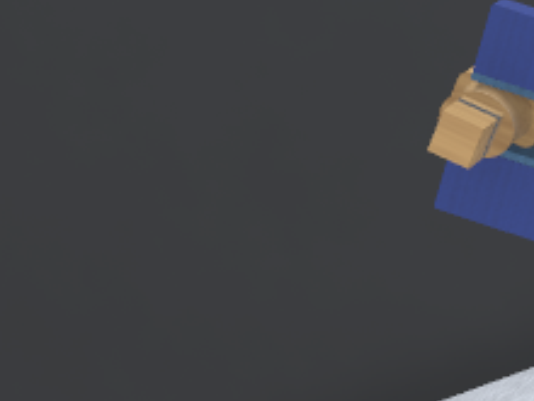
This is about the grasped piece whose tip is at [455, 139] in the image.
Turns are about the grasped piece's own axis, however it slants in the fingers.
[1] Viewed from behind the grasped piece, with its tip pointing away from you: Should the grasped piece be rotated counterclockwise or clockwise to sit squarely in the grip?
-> clockwise
